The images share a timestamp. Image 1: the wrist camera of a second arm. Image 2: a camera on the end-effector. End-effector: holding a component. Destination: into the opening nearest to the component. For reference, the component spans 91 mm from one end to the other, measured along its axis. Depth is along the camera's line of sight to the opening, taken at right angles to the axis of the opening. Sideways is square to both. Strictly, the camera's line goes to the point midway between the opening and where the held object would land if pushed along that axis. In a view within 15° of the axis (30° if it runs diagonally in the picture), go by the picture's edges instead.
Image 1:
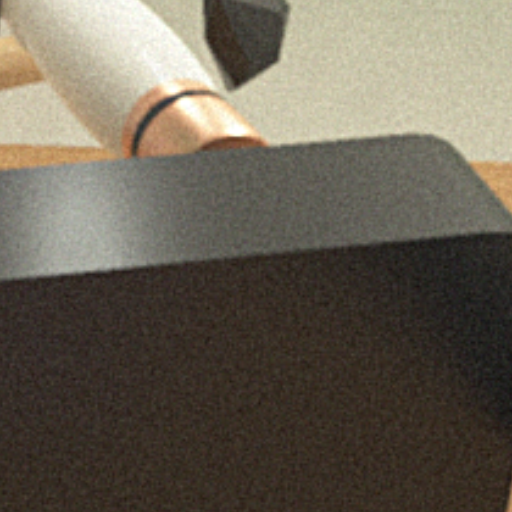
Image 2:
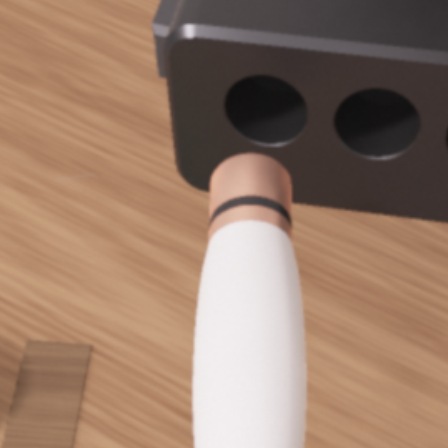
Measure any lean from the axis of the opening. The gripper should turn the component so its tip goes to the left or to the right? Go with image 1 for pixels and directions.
So the tip goes to the left.
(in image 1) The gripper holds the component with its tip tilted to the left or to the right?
The tip is tilted to the right.
